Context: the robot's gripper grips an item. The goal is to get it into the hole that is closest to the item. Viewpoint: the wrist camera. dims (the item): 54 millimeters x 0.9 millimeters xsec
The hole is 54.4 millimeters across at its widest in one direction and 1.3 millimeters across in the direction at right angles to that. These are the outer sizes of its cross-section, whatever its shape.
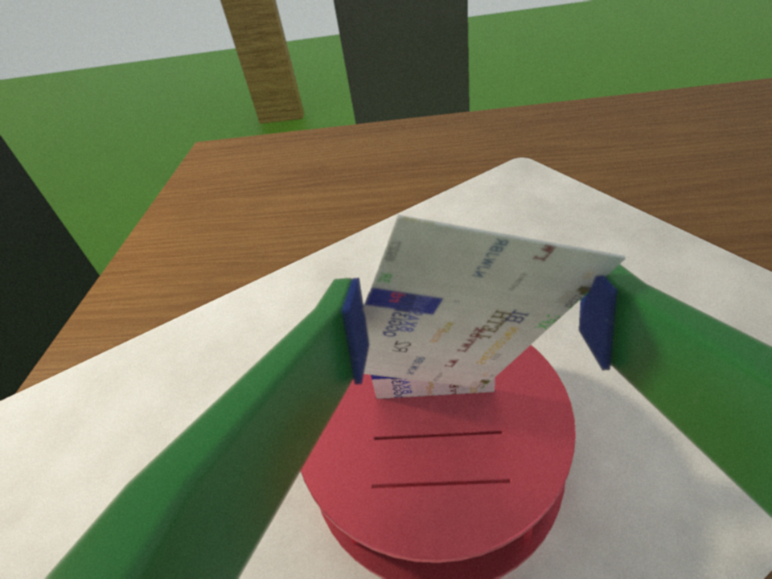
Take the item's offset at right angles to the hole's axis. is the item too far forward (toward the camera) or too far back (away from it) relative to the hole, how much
too far forward, 1 mm
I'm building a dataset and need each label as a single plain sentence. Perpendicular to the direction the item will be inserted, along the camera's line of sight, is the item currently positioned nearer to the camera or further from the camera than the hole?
It is positioned nearer to the camera.
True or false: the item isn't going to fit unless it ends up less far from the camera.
False
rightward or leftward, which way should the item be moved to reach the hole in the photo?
rightward
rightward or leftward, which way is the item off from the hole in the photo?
leftward
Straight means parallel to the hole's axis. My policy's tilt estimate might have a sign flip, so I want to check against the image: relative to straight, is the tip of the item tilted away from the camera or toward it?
The tip is tilted away from the camera.
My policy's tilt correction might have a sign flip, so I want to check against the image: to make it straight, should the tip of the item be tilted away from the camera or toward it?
The tip should be tilted toward the camera.
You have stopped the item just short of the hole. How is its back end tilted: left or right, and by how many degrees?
Right, 19°
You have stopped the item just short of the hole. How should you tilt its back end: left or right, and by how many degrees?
Left, 19°
